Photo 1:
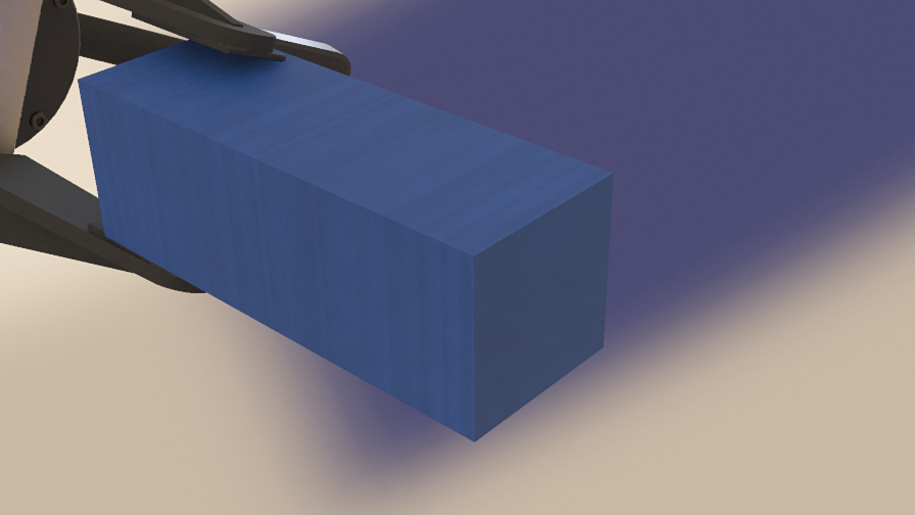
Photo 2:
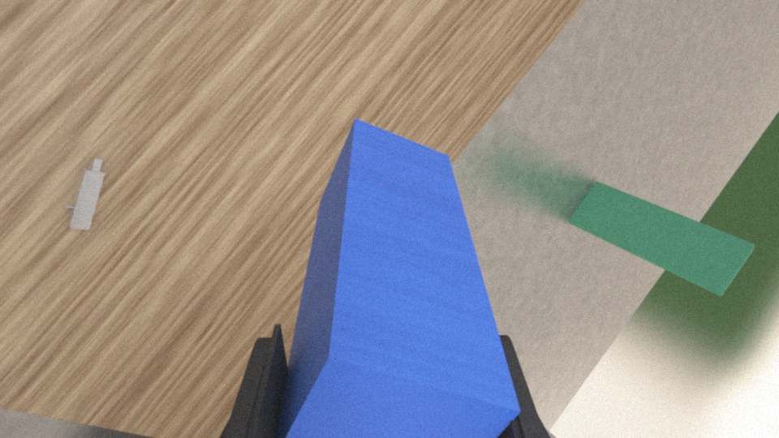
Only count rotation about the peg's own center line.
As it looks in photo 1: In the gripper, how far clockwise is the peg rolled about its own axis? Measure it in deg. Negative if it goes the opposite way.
-23.7
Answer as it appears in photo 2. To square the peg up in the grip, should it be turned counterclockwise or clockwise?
Counterclockwise
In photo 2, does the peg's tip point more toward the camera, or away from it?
Away
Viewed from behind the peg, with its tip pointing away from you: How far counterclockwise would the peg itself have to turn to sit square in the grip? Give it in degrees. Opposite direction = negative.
+23.7
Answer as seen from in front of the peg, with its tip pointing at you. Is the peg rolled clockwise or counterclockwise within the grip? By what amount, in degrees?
23.7° counterclockwise
